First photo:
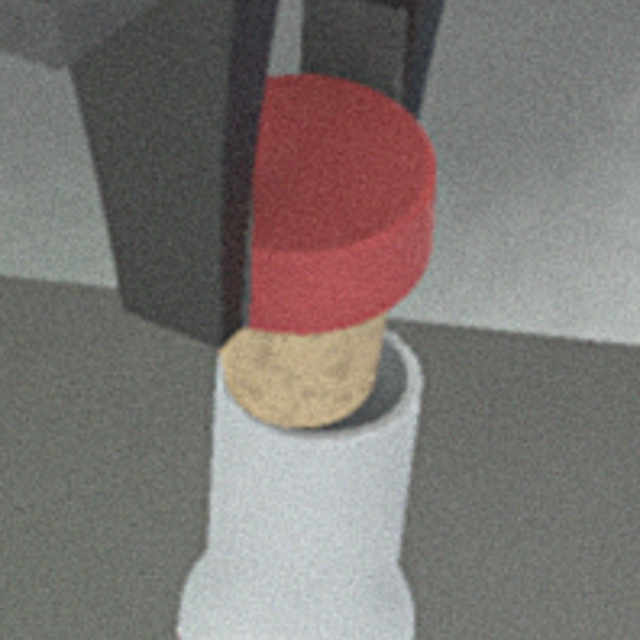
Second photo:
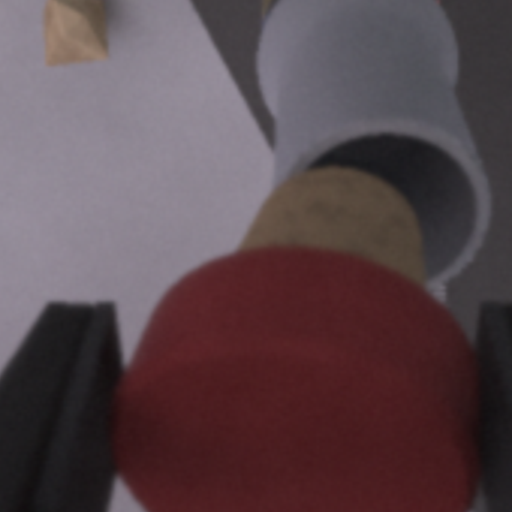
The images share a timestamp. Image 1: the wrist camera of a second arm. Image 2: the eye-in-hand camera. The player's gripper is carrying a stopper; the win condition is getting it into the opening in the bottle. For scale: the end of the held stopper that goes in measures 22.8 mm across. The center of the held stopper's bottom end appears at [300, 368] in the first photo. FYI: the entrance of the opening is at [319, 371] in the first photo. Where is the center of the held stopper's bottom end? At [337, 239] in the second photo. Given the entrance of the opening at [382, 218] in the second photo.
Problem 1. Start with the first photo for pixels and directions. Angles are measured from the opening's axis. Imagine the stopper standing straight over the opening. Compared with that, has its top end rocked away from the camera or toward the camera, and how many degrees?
Toward the camera, 8 degrees.
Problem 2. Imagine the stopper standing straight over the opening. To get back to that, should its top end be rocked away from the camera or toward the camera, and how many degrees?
Away from the camera, 8 degrees.
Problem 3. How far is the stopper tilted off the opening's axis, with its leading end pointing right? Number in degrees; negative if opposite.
4
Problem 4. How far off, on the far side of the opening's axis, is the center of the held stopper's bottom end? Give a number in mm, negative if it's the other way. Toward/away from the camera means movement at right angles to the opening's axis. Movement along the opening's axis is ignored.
-4.9
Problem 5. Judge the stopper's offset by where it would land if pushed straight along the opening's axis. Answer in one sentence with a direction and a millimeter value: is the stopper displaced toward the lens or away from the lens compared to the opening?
It is displaced 4.9 mm toward the lens.
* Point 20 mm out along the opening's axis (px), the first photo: [330, 250]
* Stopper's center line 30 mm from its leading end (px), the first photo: [298, 198]
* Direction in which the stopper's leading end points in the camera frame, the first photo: [-0.03, 0.68, 0.73]
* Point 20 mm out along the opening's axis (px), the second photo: [398, 326]
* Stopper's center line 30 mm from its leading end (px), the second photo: [297, 431]
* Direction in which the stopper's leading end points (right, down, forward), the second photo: [0.16, -0.46, 0.87]
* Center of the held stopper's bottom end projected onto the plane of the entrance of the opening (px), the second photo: [336, 218]
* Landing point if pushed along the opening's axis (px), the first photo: [298, 394]
